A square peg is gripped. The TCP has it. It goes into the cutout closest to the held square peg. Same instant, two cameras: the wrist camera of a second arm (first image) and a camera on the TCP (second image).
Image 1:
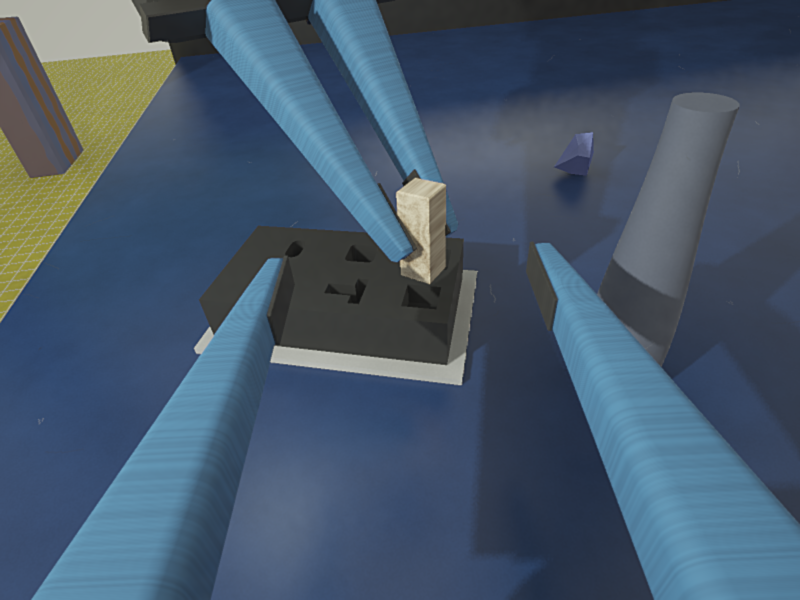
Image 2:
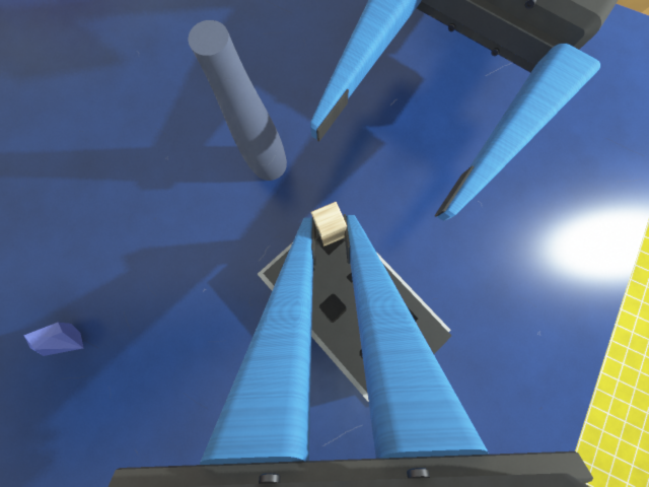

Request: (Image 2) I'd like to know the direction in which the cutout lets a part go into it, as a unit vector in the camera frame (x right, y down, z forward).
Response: [0.01, 0.15, 0.99]
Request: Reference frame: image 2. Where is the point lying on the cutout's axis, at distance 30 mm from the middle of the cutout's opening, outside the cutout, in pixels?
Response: (329, 231)
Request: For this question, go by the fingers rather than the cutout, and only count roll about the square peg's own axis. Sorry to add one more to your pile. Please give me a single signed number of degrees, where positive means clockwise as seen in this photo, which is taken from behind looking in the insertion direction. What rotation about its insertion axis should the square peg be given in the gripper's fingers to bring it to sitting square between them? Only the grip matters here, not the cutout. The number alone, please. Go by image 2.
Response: 20
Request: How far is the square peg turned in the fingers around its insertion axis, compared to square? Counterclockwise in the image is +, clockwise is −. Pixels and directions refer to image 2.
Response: 20°
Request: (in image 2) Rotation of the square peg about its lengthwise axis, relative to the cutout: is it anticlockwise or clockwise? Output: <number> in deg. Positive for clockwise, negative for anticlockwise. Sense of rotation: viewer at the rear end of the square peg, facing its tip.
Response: 20
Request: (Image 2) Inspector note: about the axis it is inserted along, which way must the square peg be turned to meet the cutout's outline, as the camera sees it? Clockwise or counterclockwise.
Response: counterclockwise
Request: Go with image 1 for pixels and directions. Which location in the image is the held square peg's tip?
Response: (423, 272)
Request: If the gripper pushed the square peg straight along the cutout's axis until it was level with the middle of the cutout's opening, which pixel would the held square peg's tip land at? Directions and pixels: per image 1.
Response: (424, 299)
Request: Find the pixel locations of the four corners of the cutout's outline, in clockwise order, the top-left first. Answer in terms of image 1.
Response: (407, 284), (441, 287), (436, 309), (400, 306)
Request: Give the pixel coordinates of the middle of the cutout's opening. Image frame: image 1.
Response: (421, 296)
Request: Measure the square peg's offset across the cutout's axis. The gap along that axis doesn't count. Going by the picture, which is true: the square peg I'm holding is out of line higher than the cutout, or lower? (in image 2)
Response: higher
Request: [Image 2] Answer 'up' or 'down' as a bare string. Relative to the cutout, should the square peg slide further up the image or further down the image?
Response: down
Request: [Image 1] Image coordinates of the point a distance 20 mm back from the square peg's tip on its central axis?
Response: (422, 233)
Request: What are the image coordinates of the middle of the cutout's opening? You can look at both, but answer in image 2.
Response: (329, 239)
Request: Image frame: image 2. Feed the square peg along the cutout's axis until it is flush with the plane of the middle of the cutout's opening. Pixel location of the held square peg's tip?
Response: (329, 236)
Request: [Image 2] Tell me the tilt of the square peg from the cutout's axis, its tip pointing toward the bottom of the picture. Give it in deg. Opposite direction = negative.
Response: -1
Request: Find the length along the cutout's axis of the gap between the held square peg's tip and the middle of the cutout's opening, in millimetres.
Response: 16.0
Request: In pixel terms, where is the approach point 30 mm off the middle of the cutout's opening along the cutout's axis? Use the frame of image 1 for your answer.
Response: (419, 243)
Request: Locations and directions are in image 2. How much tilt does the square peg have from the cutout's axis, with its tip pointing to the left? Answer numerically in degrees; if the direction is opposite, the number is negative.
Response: -1
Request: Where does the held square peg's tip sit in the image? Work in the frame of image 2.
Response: (329, 232)
